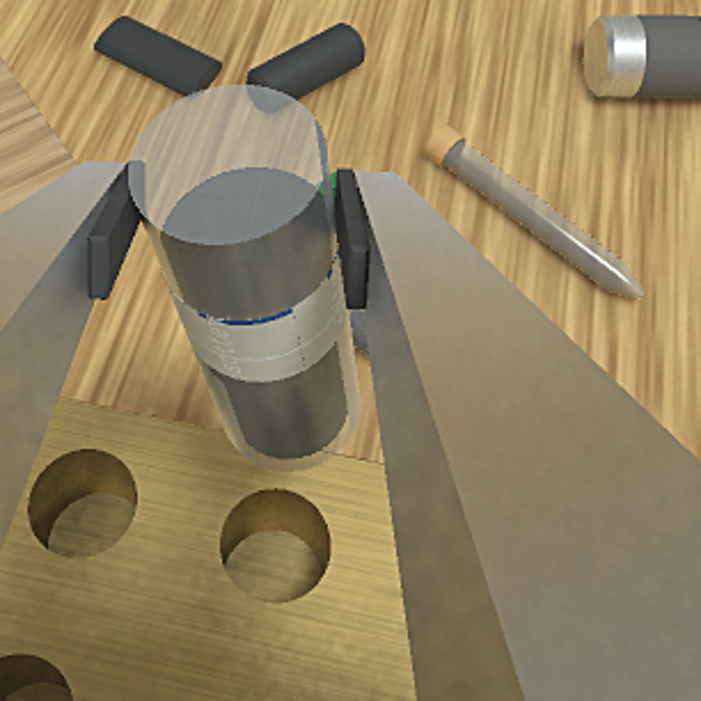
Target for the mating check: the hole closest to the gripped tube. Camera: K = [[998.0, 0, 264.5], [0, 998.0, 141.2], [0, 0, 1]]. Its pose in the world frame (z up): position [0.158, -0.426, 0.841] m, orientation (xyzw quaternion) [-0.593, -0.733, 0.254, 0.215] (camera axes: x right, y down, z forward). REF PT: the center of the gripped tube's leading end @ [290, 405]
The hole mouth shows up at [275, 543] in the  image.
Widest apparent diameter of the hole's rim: 115 px
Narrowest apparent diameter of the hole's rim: 111 px
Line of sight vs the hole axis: 17°
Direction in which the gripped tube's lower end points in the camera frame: [0.13, 0.63, 0.77]
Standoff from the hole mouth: 83.2 mm
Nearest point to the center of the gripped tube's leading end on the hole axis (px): [285, 399]
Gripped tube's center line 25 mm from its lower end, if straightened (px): [296, 339]
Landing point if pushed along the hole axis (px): [279, 548]

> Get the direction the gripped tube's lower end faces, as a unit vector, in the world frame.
[-0.03, 0.14, -0.99]

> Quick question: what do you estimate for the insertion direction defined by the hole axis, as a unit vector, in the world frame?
[0.00, 0.00, -1.00]

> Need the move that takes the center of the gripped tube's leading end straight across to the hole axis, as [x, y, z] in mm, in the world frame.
[-0.9, -1.1, 0.0]

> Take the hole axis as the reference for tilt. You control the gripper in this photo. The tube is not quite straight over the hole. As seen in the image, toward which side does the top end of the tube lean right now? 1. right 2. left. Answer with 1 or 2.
2

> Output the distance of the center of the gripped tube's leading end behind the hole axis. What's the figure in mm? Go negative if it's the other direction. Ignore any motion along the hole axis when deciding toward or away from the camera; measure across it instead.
-1.0
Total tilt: 8°
